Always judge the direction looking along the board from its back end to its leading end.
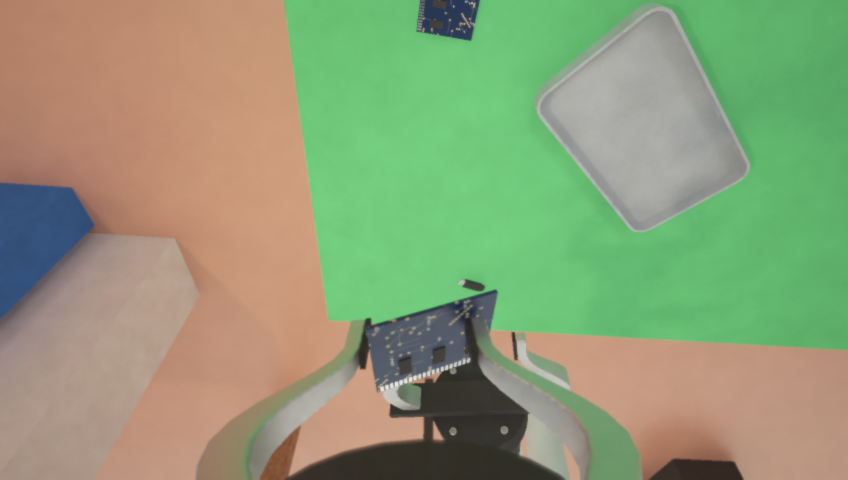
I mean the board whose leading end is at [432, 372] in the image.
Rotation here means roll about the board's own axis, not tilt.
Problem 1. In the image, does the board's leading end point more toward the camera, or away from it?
away

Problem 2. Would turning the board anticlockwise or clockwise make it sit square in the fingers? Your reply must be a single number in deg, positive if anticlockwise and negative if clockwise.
-18
